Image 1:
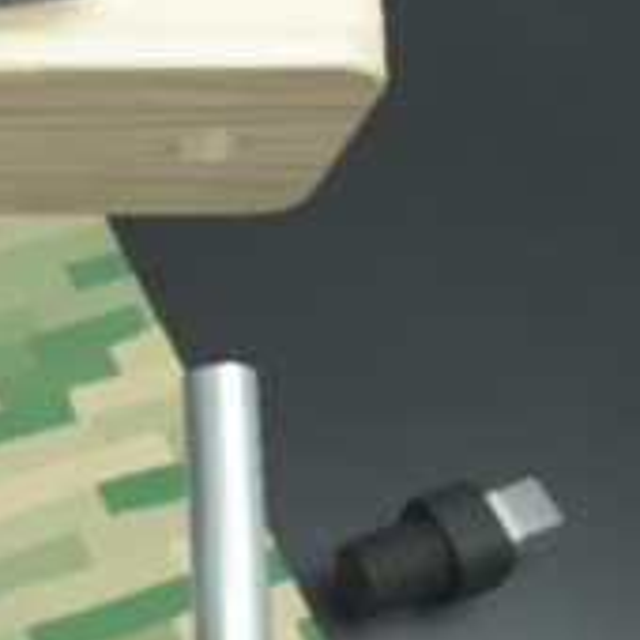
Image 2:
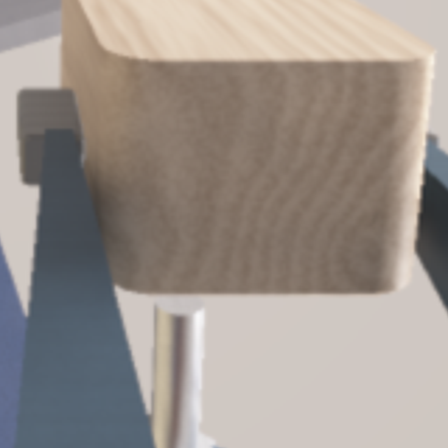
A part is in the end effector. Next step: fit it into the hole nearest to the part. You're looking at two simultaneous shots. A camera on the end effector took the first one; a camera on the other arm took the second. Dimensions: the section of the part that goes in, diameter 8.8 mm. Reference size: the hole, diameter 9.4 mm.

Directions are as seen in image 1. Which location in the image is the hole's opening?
(208, 145)
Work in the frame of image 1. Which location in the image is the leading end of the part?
(218, 376)
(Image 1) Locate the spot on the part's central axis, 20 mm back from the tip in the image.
(227, 542)
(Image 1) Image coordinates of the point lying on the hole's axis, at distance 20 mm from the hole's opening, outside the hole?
(215, 301)
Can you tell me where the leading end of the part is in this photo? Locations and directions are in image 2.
(179, 302)
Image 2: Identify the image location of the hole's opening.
(188, 148)
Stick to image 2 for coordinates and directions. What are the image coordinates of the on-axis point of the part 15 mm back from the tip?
(176, 376)
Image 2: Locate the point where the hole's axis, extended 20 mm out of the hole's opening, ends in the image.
(183, 255)
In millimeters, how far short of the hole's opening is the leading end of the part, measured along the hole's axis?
29.2 mm
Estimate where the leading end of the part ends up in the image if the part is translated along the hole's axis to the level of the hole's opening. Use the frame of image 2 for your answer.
(187, 148)
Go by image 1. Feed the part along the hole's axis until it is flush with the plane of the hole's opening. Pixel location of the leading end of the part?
(208, 146)
